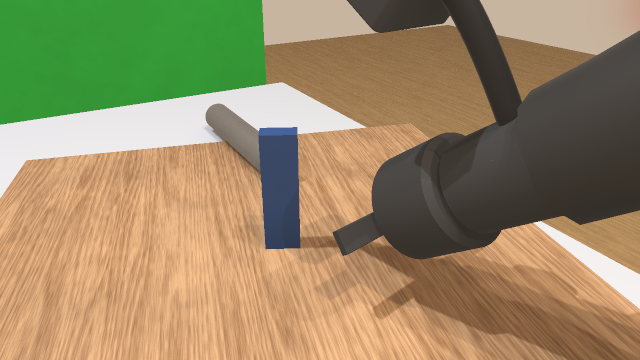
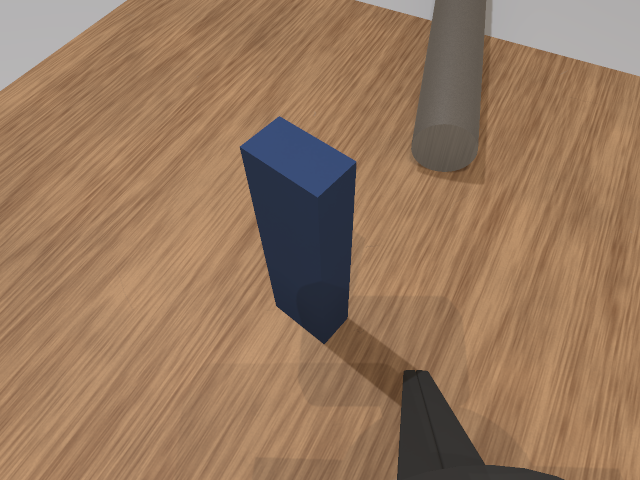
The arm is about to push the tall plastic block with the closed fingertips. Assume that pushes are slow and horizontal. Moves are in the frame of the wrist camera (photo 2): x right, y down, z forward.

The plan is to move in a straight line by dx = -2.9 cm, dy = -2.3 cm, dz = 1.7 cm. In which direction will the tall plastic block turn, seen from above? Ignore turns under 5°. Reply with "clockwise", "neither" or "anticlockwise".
anticlockwise

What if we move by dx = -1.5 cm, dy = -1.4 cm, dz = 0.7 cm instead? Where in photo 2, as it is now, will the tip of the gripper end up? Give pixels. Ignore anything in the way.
(372, 331)
